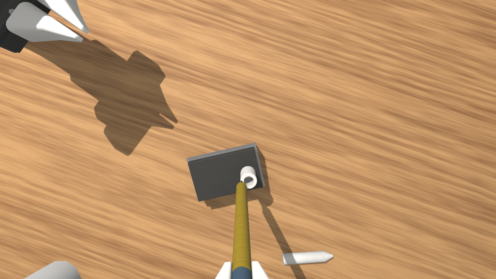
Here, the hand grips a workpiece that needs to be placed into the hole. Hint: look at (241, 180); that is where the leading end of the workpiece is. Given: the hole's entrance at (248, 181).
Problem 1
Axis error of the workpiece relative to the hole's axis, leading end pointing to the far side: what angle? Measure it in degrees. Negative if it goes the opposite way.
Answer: 0
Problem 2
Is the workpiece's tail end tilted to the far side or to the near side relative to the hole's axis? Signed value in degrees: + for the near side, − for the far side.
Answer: 0
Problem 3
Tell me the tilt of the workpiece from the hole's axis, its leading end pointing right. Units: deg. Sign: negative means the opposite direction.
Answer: 0
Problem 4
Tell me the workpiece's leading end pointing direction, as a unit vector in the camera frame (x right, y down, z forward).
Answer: [-0.03, -0.17, 0.98]
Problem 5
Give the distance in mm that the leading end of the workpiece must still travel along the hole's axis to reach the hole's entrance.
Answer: Can't tell exactly at this size: about 0 to 5 mm. A closer look would help.
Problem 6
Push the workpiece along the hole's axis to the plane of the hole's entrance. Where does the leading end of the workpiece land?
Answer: (241, 180)
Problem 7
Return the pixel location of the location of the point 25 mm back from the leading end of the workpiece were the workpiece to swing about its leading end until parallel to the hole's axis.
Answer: (241, 190)
